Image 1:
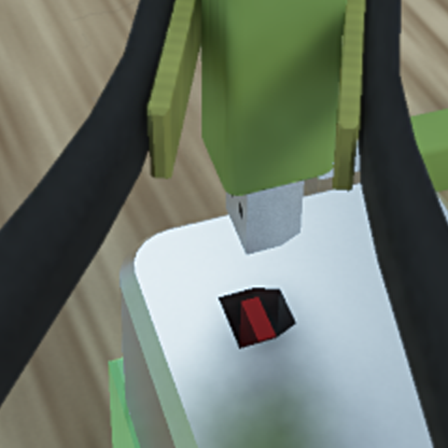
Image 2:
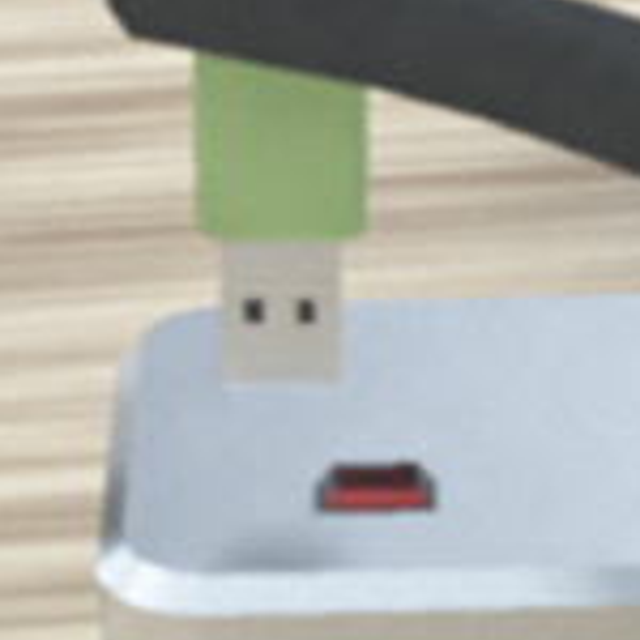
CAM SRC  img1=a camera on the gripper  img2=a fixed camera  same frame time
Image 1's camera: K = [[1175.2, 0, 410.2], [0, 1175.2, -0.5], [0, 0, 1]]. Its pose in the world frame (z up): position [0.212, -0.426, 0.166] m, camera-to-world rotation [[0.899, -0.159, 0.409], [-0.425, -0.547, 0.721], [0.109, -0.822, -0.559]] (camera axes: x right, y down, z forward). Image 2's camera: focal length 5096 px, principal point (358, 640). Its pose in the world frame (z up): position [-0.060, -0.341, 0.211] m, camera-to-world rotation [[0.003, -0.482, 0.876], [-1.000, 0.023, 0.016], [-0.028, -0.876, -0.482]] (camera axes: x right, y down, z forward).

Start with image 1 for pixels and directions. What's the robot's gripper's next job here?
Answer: Tilt the held USB-B connector's upper end 3° away from the viewer, pivoting on its leading end. Move the held USB-B connector 6.7 mm toward the viewer. Then guide it straight in.
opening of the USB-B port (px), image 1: (258, 314)
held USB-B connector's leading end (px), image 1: (264, 224)
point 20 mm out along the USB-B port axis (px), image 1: (265, 193)
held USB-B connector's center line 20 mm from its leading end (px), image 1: (269, 103)
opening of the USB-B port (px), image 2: (375, 487)
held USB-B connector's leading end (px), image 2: (281, 362)
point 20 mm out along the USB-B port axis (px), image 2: (367, 218)
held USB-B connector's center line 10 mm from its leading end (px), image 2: (281, 228)
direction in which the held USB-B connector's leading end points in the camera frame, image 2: [-0.01, 0.86, 0.51]
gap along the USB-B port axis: 8.3 mm
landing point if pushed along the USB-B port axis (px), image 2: (285, 472)
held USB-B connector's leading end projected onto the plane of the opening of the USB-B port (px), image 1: (261, 272)

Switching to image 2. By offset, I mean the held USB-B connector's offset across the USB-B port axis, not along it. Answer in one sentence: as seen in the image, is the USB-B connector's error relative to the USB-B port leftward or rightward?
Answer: Its error is leftward.

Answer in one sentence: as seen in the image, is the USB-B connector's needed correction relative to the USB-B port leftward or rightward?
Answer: Its needed correction is rightward.

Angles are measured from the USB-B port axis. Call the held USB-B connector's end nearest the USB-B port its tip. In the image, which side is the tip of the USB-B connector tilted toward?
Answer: Left

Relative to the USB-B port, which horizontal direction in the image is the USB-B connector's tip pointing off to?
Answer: Left

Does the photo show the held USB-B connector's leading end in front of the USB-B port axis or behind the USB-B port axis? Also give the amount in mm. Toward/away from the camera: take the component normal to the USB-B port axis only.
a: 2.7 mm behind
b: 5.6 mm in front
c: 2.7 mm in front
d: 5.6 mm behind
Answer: a
